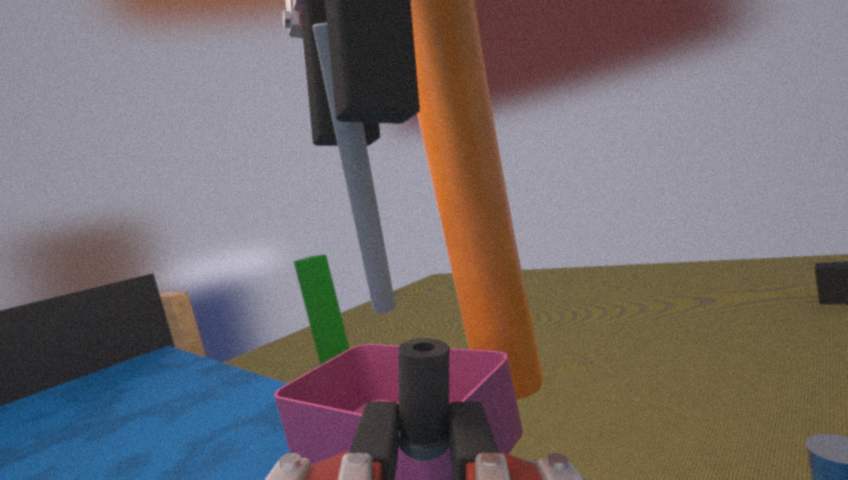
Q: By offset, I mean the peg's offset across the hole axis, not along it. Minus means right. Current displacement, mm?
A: 12.0 mm
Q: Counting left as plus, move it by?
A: -12.0 mm
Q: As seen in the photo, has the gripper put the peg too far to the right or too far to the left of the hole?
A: It has put it too far to the left.
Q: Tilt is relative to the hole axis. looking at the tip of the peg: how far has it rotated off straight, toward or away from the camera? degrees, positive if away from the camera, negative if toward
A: +19°
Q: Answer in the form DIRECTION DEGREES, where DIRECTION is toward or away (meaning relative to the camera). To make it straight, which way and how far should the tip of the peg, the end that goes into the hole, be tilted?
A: toward 19
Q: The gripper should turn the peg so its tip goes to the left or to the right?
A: So the tip goes to the left.
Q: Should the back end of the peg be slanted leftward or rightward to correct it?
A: It should be slanted rightward.
